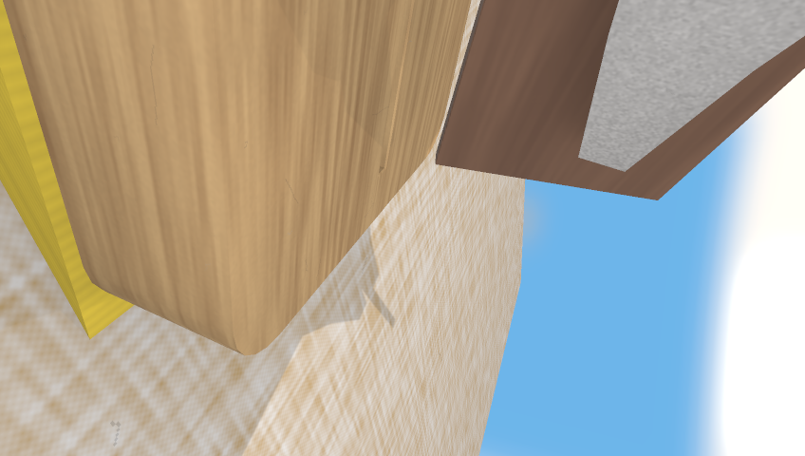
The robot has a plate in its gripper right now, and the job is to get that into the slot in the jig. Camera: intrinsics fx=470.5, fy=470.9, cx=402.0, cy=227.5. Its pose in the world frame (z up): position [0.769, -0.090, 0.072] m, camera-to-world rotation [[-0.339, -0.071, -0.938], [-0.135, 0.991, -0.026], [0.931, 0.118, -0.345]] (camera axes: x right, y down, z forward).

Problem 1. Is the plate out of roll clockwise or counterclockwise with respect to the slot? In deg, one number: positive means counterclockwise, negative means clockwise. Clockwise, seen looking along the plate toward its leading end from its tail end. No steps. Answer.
25
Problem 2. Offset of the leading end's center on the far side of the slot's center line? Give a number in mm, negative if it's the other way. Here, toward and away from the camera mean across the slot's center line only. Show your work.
Leading end at (458, 79), slot at (400, 62)
Gap along the axis ≈ 12.1 mm
Pushed straight in, it lands at (400, 62)
Its miss has a component of 0.1 px closer to the camera
Scale that way ≈ 1.58 px/mm
Offset = 0.1 / 1.58 = 0.1 mm
So: -0.1
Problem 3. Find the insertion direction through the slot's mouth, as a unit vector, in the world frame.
[0.15, -0.22, -0.97]
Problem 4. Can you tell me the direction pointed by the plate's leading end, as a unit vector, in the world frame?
[0.39, -0.02, -0.92]
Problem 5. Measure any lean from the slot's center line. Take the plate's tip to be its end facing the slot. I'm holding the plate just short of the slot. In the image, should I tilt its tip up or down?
Up
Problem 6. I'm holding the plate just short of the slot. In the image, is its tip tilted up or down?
Down
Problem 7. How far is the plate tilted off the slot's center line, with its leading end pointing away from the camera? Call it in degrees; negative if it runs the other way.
-18
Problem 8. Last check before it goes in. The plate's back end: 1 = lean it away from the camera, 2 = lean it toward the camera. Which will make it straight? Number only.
2
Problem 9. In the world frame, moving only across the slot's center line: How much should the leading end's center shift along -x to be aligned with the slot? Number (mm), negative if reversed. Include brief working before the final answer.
Move down in the image ≈ 0.0 mm, along [-0.27, 0.93, -0.25]
Move farther from the camera ≈ 0.0 mm, along [-0.95, -0.30, -0.08]
x: 0.0 × -0.27 + 0.0 × -0.95 = 0.0 mm
So: 0.0
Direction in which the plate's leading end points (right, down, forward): [-0.99, -0.15, -0.05]
